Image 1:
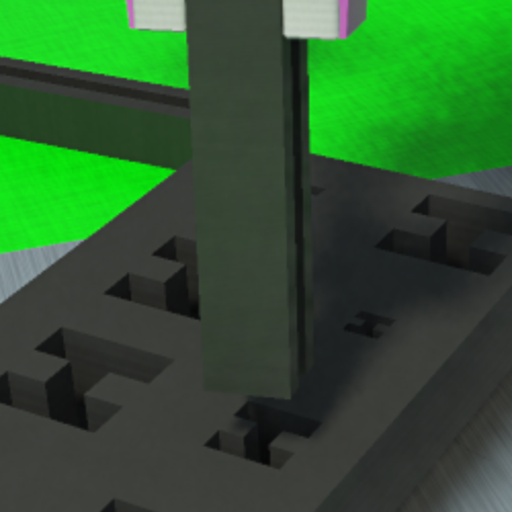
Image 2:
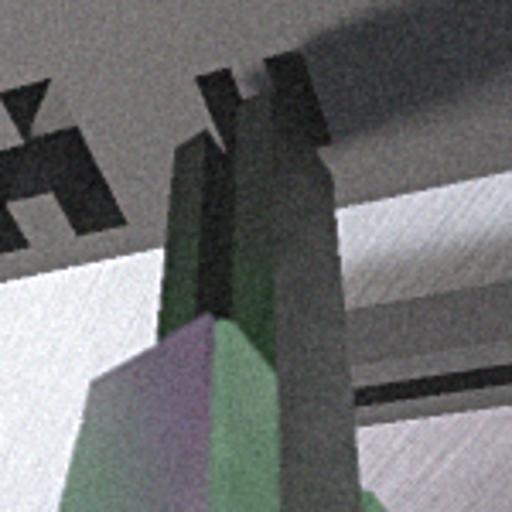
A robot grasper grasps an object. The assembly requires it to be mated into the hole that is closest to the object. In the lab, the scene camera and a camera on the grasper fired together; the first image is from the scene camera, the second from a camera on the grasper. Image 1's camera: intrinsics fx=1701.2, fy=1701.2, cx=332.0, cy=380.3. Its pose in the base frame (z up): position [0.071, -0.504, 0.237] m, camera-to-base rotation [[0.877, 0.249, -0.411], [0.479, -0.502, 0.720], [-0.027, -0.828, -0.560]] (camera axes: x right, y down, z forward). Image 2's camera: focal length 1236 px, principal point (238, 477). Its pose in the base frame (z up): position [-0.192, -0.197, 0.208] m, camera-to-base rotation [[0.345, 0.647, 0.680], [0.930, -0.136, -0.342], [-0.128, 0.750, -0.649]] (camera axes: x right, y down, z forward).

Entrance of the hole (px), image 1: (263, 433)
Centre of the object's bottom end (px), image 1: (259, 376)
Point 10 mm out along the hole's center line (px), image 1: (261, 395)
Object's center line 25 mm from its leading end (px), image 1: (256, 264)
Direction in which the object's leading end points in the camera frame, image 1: [0.01, 0.91, 0.42]
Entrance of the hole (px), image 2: (264, 111)
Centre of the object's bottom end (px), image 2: (254, 162)
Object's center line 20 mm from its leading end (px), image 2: (254, 227)
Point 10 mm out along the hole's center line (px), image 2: (257, 145)
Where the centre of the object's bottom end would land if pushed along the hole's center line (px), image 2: (265, 111)
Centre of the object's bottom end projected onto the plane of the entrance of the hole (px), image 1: (263, 433)
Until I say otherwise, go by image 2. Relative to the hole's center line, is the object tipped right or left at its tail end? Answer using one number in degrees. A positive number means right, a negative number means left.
+6
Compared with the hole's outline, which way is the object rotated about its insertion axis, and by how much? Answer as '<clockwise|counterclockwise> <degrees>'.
counterclockwise 14
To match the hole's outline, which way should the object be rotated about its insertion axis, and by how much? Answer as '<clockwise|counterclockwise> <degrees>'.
clockwise 14
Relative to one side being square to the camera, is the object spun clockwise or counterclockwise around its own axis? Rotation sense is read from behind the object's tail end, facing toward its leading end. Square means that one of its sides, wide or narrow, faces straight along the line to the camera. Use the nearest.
Counterclockwise
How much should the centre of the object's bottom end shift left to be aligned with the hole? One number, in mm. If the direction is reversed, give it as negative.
0.0
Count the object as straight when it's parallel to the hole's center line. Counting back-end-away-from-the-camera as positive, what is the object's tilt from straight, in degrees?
-7 degrees
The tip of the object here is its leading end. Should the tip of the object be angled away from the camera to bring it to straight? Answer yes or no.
no
